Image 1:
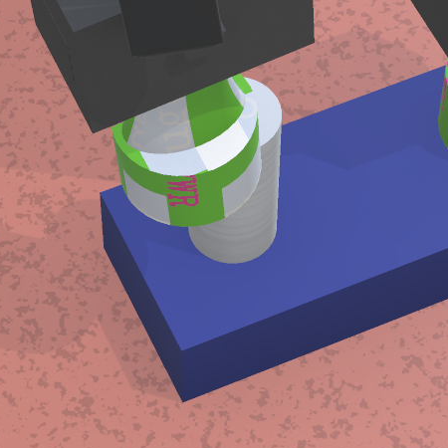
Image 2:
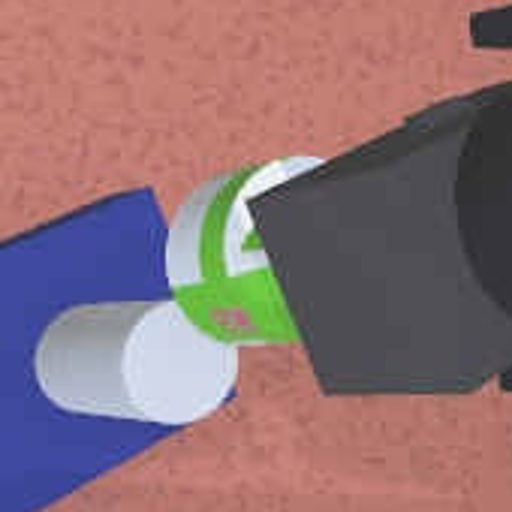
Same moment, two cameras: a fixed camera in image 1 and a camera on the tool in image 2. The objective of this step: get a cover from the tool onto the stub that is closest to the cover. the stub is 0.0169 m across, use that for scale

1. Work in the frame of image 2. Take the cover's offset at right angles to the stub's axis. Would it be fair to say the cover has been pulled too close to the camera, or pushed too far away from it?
pushed
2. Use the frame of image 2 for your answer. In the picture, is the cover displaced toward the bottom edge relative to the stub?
No
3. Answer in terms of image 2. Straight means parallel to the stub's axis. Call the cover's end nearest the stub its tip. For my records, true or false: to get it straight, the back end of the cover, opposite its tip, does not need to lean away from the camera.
True
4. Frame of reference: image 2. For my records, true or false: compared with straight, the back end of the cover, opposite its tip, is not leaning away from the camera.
False
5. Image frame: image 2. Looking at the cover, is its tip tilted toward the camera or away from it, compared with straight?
toward
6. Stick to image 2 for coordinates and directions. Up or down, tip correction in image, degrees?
Up 2.1°
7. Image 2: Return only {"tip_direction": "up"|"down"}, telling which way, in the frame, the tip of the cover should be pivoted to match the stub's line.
{"tip_direction": "up"}
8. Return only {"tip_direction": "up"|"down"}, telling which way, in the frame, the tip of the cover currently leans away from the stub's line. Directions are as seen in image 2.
{"tip_direction": "down"}
